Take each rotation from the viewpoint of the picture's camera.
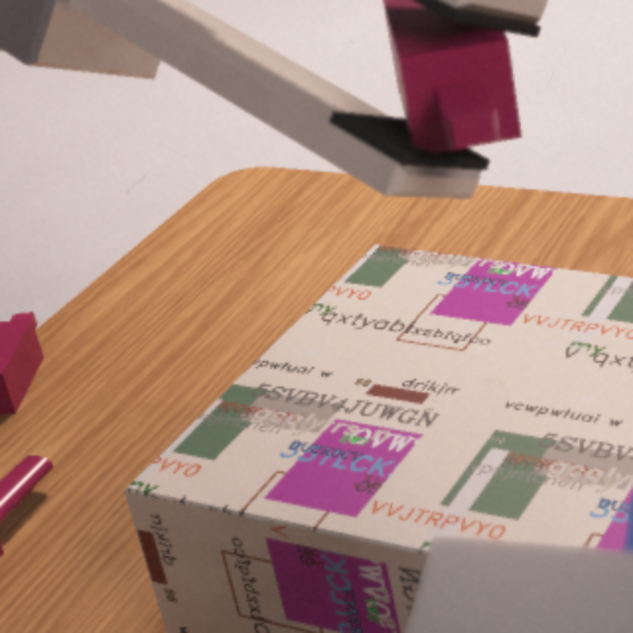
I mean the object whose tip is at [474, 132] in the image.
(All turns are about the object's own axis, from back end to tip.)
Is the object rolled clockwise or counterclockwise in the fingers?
Counterclockwise
